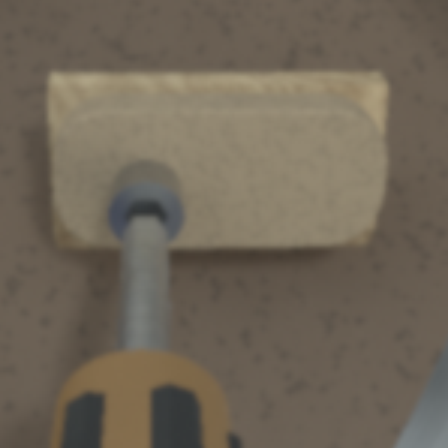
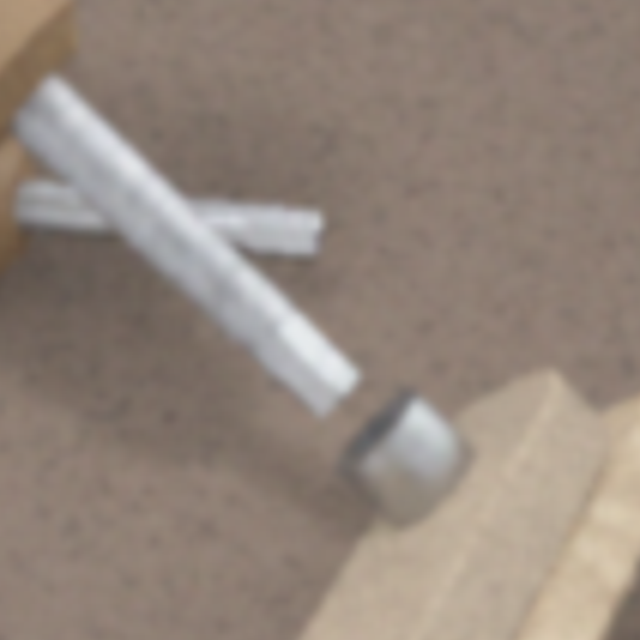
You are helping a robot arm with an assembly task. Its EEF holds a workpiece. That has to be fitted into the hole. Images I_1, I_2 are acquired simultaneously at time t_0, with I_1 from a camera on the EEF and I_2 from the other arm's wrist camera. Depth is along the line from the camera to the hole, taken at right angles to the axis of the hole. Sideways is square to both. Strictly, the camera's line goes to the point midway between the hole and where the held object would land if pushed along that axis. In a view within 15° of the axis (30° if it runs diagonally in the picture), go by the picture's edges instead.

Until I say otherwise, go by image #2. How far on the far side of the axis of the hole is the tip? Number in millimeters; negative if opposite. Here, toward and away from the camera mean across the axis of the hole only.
0

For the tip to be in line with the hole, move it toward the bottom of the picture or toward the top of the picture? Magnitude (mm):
0 mm
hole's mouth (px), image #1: (146, 216)
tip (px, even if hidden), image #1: (145, 232)
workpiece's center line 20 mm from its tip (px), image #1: (144, 300)
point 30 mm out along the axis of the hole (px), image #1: (144, 318)
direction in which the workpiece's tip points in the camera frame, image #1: [0.00, -0.28, 0.96]
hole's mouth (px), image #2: (373, 432)
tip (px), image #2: (338, 397)
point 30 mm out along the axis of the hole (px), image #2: (167, 233)
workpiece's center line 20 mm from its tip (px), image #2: (200, 264)
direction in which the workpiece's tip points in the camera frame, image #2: [0.72, 0.64, 0.26]
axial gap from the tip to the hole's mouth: 5 mm
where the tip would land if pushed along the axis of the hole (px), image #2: (374, 431)
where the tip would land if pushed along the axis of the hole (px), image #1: (145, 216)

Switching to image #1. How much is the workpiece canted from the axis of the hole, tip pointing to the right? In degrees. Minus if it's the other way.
0

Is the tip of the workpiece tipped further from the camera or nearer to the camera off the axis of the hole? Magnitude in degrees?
0°
